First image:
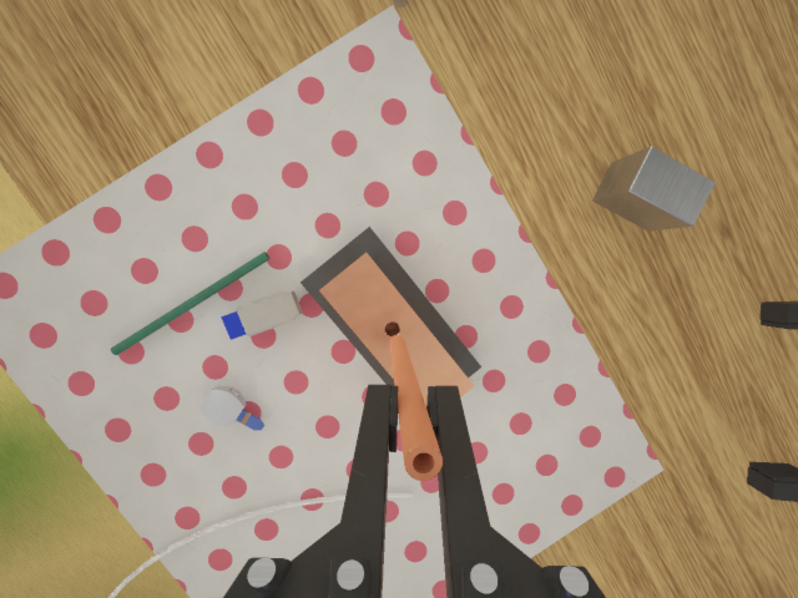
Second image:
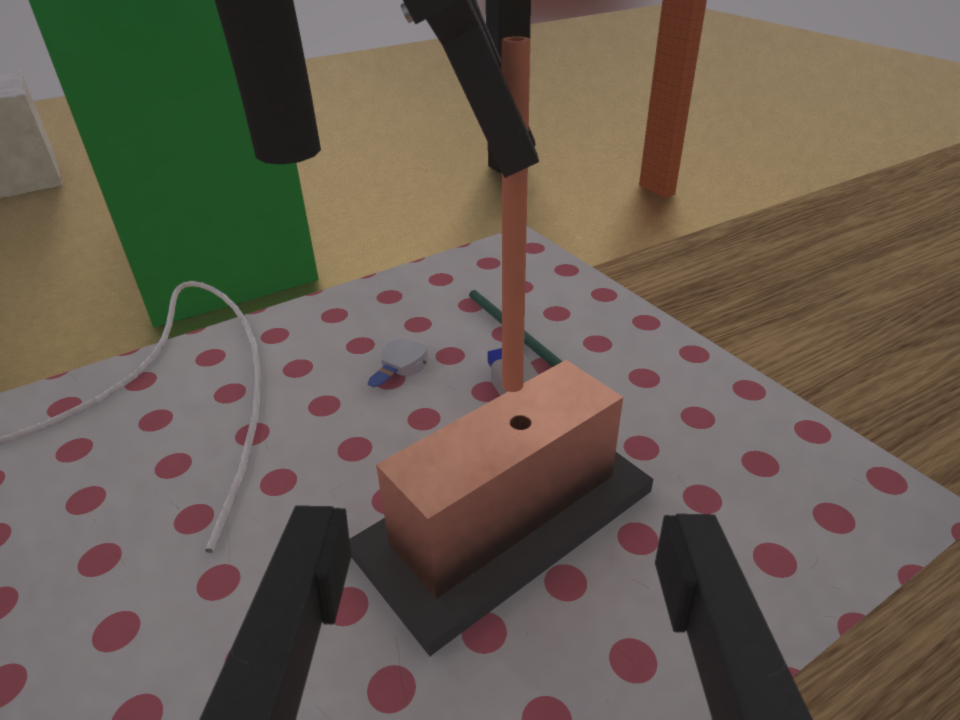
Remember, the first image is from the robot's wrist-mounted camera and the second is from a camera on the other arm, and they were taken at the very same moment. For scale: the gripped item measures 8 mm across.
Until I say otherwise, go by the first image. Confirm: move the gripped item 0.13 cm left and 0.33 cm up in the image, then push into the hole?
Yes. It's already straight, so go ahead.
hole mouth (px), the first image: [392, 329]
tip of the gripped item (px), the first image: [397, 342]
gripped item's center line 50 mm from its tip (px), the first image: [403, 368]
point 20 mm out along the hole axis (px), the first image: [394, 336]
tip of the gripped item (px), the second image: [512, 385]
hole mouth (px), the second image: [520, 422]
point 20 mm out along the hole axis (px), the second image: [521, 383]
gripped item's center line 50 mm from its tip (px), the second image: [513, 269]
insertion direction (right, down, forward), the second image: [0.02, 0.79, 0.61]
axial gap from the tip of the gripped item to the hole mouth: 2.03 cm
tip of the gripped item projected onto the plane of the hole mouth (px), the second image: [512, 424]
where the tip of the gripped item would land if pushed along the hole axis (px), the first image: [394, 335]
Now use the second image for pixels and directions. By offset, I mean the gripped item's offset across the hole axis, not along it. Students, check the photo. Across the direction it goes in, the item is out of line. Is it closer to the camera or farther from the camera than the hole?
Closer
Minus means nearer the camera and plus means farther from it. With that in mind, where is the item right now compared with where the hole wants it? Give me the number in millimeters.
-1.5 mm
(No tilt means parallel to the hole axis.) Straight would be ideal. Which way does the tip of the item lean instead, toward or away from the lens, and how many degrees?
Toward the lens, 2°
